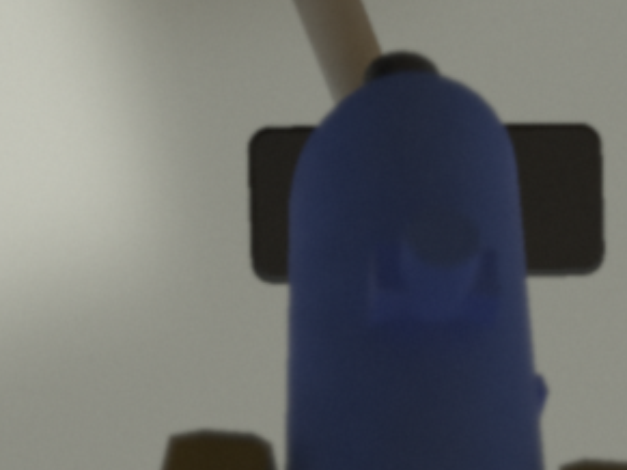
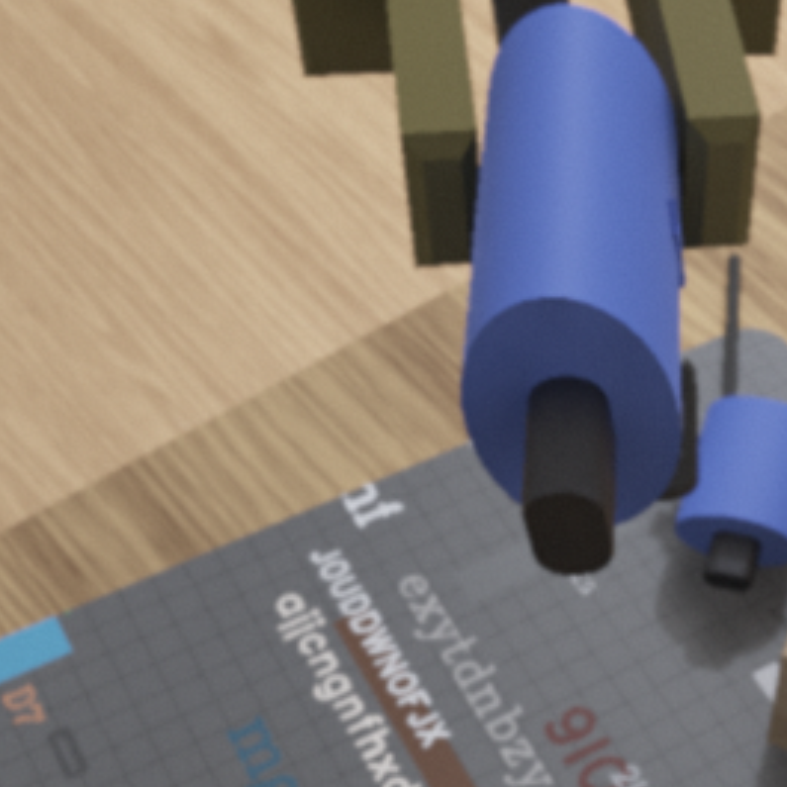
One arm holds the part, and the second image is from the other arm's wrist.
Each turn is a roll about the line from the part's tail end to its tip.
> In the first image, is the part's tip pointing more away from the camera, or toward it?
away

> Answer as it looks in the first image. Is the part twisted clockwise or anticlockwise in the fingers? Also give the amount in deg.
clockwise, 7.7°

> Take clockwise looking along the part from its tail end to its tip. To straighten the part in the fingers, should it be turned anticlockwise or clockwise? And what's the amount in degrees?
anticlockwise, 7.7°
